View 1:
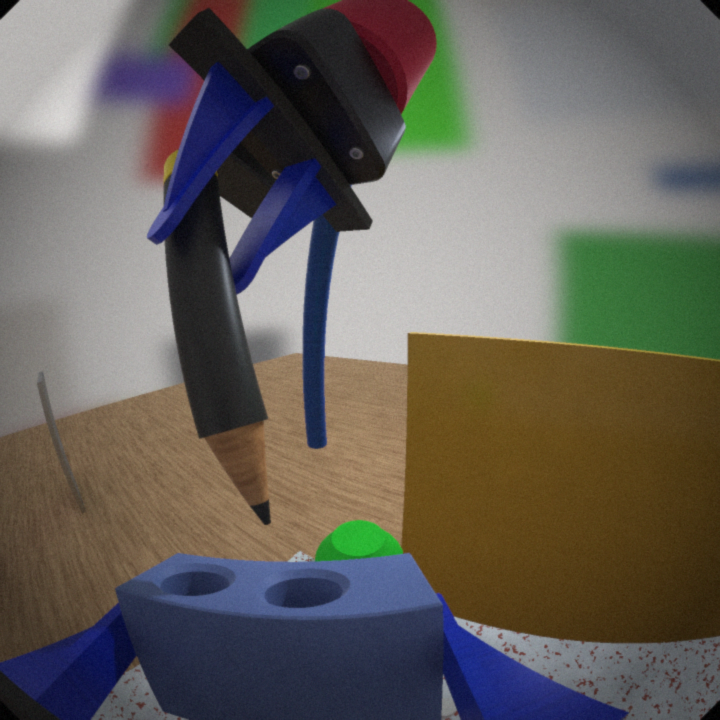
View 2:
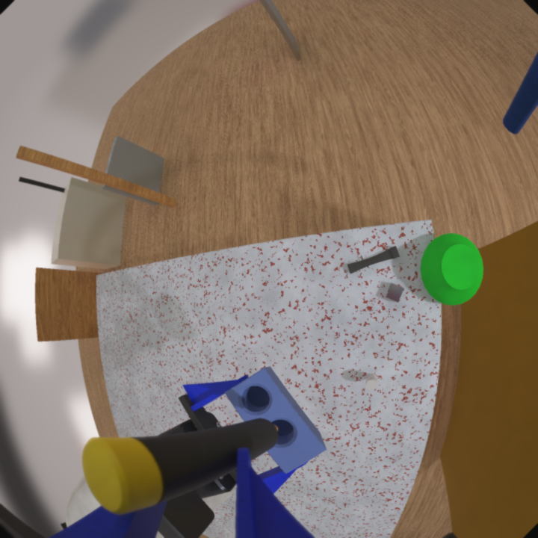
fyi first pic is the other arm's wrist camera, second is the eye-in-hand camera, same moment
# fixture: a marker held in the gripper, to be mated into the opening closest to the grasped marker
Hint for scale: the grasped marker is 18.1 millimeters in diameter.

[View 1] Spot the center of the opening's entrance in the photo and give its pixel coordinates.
(302, 585)
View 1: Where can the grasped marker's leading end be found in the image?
(267, 523)
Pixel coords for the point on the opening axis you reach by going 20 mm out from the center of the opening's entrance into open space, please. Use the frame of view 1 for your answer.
(293, 510)
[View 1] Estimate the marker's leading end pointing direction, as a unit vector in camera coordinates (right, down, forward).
[0.30, 0.95, -0.10]
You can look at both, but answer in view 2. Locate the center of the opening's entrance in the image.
(279, 433)
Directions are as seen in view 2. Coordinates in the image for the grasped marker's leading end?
(276, 427)
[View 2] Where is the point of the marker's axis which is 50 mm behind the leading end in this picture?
(237, 444)
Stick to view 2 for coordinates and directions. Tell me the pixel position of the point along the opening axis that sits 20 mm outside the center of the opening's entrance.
(278, 442)
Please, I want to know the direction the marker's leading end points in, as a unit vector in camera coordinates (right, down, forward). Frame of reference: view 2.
[0.35, 0.47, 0.81]
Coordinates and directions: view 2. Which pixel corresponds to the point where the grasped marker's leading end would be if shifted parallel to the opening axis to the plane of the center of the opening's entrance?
(278, 421)
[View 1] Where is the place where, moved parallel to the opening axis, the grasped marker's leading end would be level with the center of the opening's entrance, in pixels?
(275, 578)
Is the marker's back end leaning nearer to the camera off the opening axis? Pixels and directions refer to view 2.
Yes
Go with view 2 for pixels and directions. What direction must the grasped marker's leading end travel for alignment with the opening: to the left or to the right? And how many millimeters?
Right, 3 mm
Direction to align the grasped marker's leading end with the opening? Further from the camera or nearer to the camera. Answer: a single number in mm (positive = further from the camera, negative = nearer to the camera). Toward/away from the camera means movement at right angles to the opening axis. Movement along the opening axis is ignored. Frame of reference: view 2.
8
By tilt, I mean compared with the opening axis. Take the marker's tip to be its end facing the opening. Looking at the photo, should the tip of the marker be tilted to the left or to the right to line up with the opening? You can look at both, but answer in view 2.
To the left.
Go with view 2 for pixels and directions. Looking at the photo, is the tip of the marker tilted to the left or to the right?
To the right.
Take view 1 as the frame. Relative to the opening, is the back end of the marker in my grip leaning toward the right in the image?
No
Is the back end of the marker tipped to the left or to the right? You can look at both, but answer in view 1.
left
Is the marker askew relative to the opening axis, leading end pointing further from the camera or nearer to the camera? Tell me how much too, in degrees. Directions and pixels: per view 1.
Further, 5°
